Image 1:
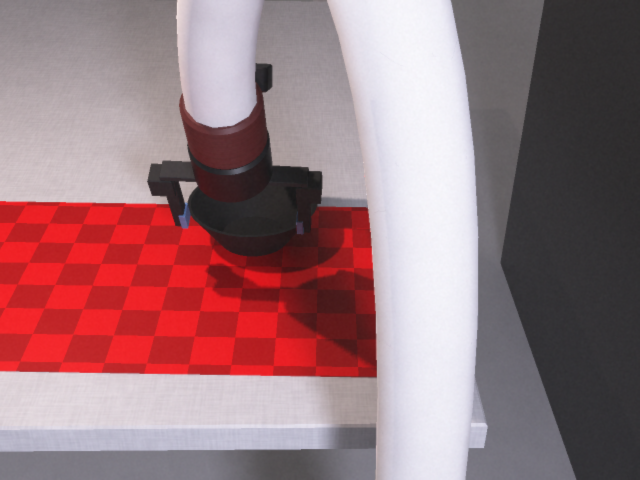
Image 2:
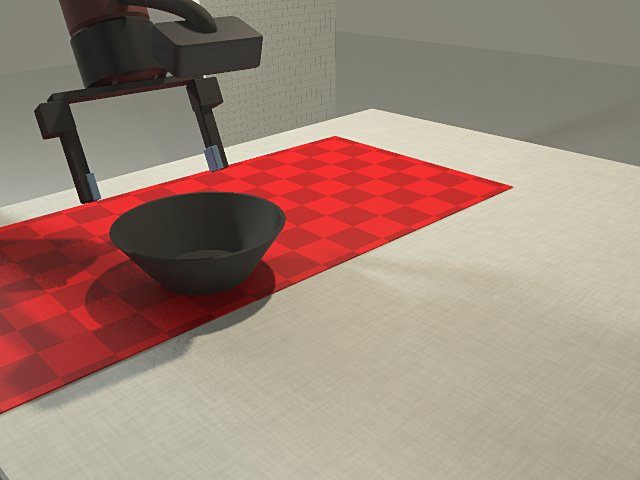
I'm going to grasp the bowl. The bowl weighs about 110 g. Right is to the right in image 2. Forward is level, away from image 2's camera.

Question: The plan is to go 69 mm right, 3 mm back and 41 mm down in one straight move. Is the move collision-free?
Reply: No.
